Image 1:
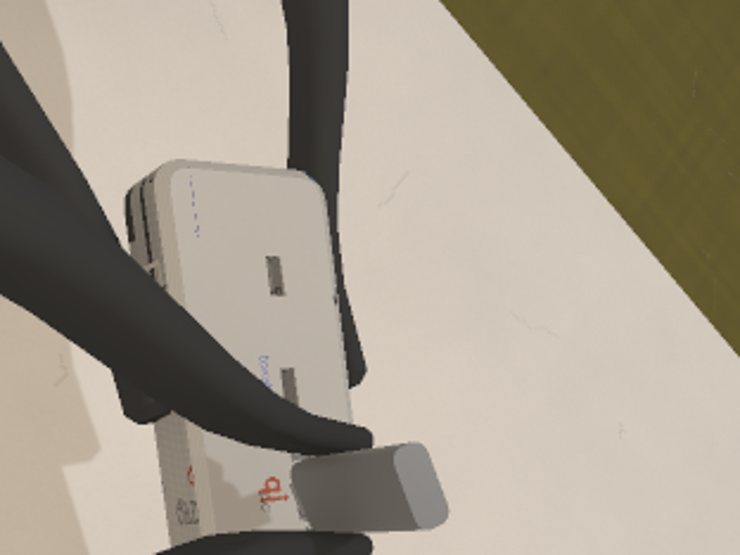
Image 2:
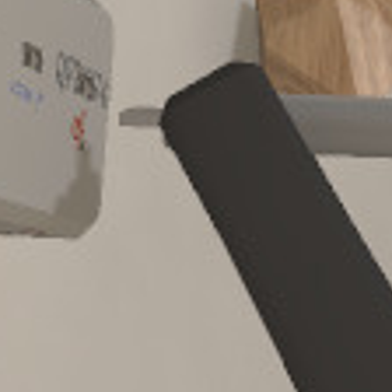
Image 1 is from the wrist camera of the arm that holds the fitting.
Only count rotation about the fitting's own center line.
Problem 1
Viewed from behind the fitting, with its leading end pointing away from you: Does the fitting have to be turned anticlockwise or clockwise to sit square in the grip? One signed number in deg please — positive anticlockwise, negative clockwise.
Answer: -24
